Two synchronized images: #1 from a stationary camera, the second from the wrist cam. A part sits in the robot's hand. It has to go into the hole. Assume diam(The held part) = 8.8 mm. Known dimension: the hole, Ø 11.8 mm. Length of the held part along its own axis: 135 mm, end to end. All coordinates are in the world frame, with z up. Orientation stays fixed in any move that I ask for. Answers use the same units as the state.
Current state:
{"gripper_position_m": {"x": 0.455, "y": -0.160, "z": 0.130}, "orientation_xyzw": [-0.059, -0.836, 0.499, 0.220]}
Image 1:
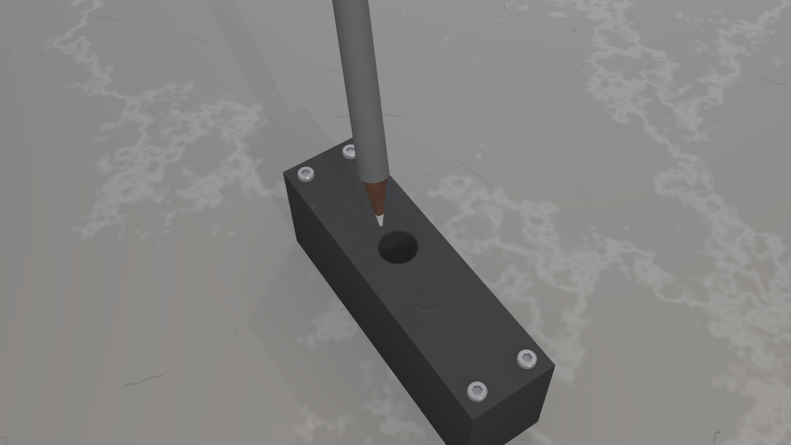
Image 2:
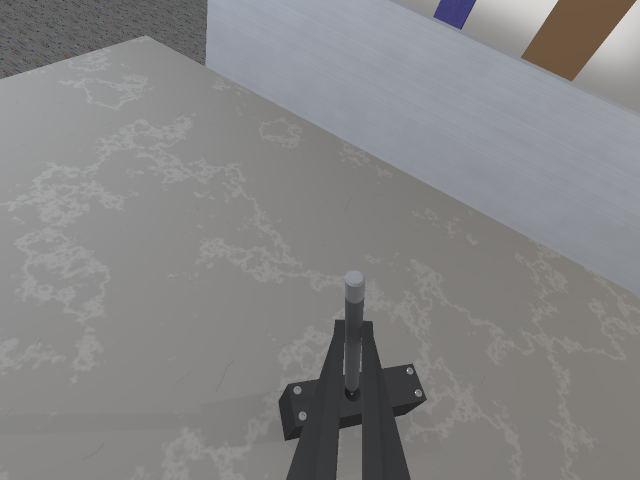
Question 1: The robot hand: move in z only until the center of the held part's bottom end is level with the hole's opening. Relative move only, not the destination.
{"x": 0.000, "y": 0.000, "z": -0.008}
